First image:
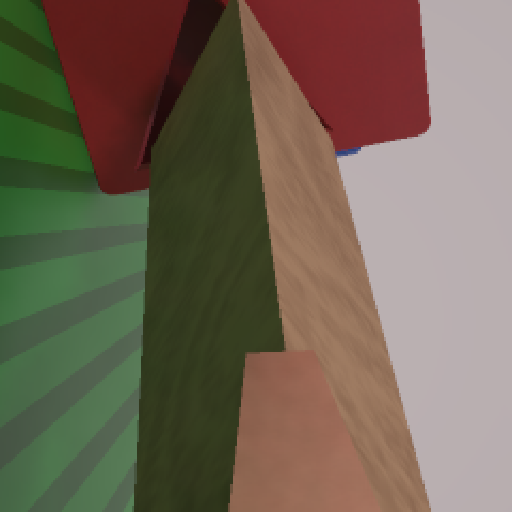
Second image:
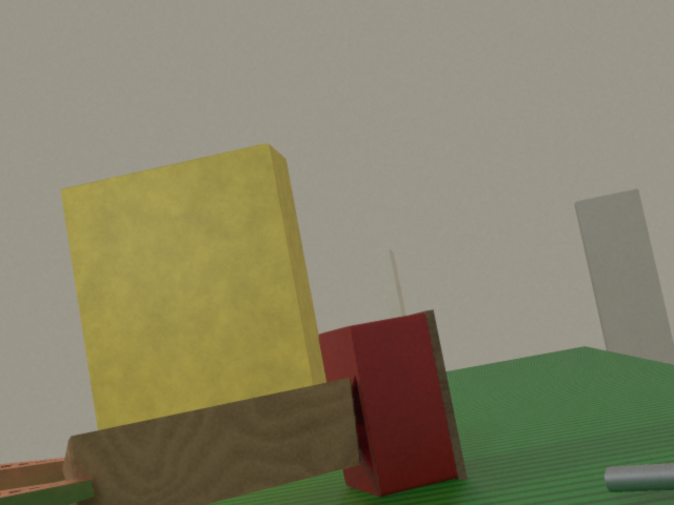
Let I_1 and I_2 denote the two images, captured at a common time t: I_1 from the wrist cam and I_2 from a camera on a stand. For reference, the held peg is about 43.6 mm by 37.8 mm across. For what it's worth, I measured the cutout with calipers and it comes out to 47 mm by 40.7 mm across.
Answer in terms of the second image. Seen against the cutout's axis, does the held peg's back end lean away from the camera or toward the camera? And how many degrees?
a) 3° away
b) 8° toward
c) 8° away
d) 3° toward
b
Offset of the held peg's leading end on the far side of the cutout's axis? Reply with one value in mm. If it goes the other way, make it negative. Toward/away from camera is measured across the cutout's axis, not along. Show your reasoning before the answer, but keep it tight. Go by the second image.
The second image: tip at (345, 416), cutout at (356, 424)
The first image: tip at (240, 94), cutout at (221, 95)
Let g be the gap along the axis, d the offset away from the second image's camera, and s the offset downward in the second image
s ≈ -4.7 mm
In the second image it looks 4.4 mm out along the axis: 0.96 g + 0.29 d = 4.4
In the first image it looks -0.2 mm out along the axis: 0.3 g - 0.92 d + 0.25 s = -0.2
Solving: g = 4.5 mm, d = 0.4 mm
=> 0.4
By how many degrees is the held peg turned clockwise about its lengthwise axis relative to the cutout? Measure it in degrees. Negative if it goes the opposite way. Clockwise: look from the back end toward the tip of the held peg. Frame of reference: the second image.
9
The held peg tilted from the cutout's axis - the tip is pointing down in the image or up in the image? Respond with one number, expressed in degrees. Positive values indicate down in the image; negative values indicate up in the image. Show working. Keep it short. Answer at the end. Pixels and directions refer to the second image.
Tip at (345, 416)
50 mm back along its center line: (253, 438)
If it were straight, that would be at (249, 437)
The difference has a component of 1.6 px down in the image
At about 2.09 px/mm, that's 1.6 / 2.09 = 0.8 mm
Its back end leans asin(0.8 / 50) = 1° that way, so its tip points up in the image
=> -1
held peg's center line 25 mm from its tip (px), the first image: (246, 146)
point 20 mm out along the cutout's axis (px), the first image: (222, 123)
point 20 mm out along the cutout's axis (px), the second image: (318, 432)
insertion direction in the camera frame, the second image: [0.94, -0.15, 0.30]
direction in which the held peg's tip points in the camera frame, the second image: [0.89, -0.13, 0.43]
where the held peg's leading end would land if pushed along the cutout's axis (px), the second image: (354, 415)
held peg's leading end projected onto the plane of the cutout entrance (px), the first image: (239, 88)
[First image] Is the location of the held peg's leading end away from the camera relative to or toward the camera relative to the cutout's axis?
toward
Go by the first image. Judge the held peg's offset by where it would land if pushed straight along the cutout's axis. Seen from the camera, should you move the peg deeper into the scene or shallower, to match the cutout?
Deeper
